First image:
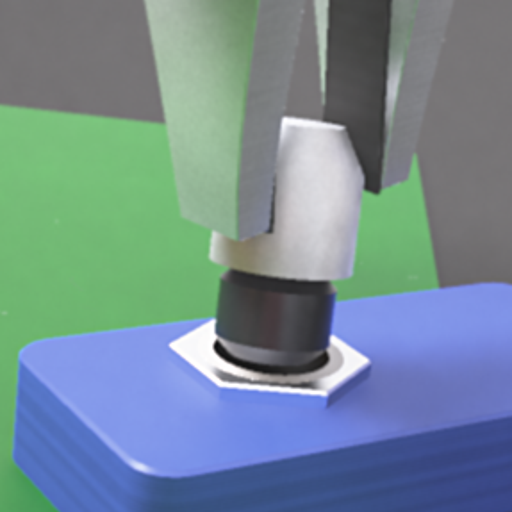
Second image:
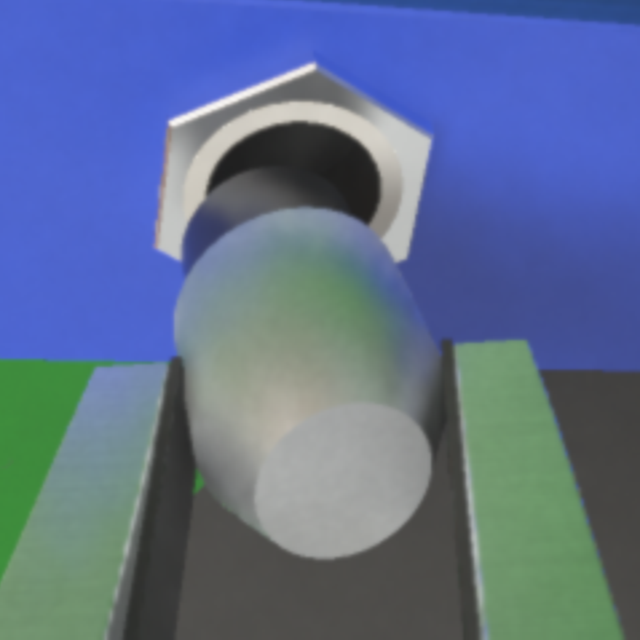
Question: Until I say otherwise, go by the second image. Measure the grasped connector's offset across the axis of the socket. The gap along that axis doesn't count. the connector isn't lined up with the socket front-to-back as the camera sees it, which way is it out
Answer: back, away from the camera
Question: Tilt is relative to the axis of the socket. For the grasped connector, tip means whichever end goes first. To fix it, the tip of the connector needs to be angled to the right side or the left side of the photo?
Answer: It needs to be angled to the right side.
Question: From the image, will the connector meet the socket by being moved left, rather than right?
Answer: No
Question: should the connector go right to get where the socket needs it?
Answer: yes
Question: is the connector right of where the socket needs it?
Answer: no
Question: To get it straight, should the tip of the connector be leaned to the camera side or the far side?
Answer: Lean it 7° to the camera side.
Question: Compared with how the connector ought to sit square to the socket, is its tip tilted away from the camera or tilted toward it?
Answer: Away from the camera
